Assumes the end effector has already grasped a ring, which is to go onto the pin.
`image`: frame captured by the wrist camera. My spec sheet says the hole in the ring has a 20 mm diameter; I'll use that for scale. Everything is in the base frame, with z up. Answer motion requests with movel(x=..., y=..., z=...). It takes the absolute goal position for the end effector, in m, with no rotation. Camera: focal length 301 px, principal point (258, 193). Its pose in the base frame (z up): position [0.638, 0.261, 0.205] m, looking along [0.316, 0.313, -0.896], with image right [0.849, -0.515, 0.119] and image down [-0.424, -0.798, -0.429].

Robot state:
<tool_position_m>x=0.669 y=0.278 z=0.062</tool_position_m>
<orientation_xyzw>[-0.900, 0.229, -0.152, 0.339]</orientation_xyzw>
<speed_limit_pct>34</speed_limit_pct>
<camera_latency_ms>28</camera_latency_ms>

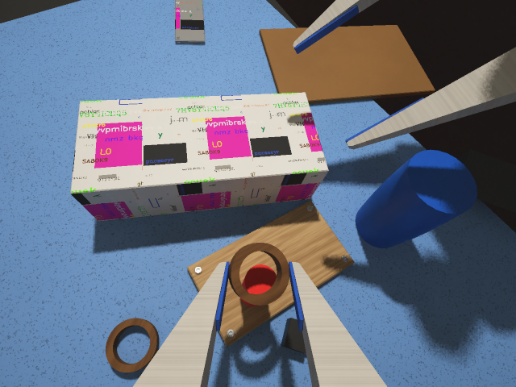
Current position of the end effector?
x=0.669 y=0.278 z=0.062

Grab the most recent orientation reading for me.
[-0.900, 0.229, -0.152, 0.339]

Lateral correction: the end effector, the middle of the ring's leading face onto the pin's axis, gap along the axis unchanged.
movel(x=0.671, y=0.274, z=0.062)
